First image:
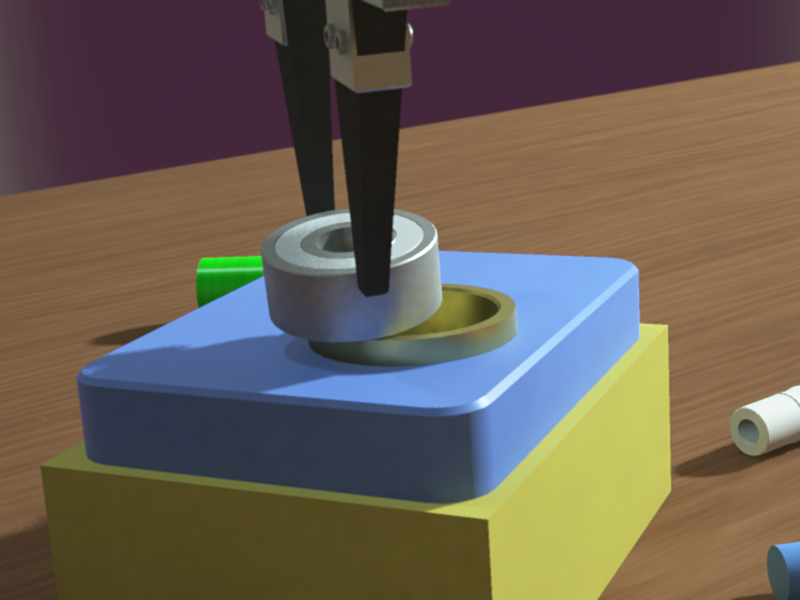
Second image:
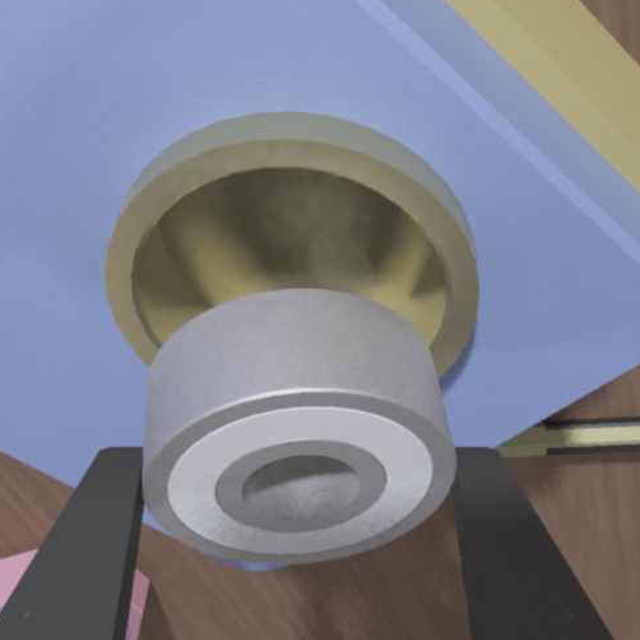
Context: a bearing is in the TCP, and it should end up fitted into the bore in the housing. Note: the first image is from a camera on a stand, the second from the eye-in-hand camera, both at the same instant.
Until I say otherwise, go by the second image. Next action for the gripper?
Swing the bearing's back end 9° to the left and 3° toward the viewer, pivoting on its leading end. Move the bearing 0.13 cm to the left and 1.21 cm toward the viewer. Then push it straight in.
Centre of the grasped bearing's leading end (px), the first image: x=355, y=303
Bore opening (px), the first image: x=411, y=310
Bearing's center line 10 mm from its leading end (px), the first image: x=351, y=260
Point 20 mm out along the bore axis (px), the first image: x=405, y=219
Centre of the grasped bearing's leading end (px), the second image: x=291, y=392
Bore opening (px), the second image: x=290, y=304
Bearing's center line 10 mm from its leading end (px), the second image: x=298, y=456
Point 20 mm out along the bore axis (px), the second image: x=276, y=429
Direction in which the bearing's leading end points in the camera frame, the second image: [-0.08, -0.76, 0.65]
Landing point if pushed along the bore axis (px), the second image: x=293, y=374
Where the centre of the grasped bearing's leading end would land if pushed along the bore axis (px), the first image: x=356, y=317
